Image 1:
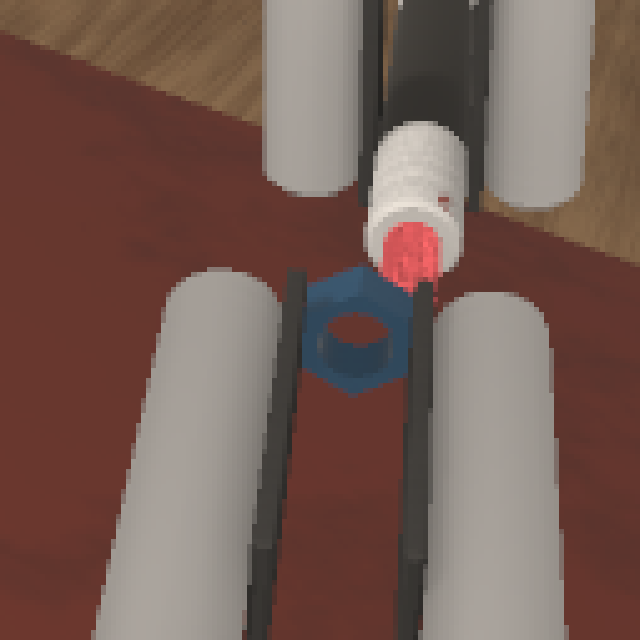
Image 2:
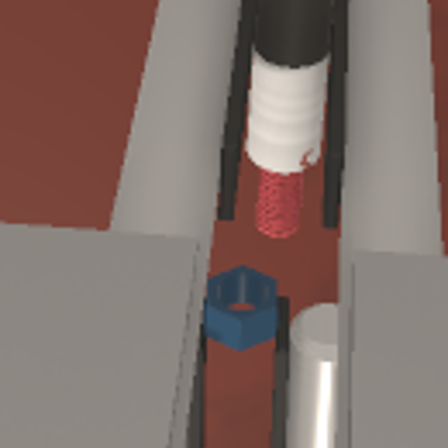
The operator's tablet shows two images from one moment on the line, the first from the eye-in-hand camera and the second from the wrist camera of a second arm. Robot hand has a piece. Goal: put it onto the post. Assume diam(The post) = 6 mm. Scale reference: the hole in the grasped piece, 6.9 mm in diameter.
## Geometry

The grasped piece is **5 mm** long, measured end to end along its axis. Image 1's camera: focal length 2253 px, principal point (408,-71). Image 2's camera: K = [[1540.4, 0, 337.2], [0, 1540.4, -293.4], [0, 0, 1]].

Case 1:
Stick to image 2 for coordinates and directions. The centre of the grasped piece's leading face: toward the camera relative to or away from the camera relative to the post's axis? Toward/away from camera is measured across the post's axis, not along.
Toward
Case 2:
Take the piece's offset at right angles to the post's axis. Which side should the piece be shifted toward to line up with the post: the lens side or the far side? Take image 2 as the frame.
the far side
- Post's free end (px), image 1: (406,308)
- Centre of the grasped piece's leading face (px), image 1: (358,313)
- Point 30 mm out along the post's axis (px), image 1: (385,508)
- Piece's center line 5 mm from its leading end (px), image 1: (356,344)
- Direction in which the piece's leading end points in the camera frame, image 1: [0.03, -0.41, 0.91]
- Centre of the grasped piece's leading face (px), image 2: (242,291)
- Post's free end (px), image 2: (277,222)
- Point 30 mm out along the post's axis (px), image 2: (264,392)
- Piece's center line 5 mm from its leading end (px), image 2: (241,320)
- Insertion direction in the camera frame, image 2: [0.08, -0.93, -0.36]
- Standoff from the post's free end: 8.1 mm
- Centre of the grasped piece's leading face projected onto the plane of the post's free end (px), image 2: (245,243)
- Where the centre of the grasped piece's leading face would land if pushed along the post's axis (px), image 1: (365,265)
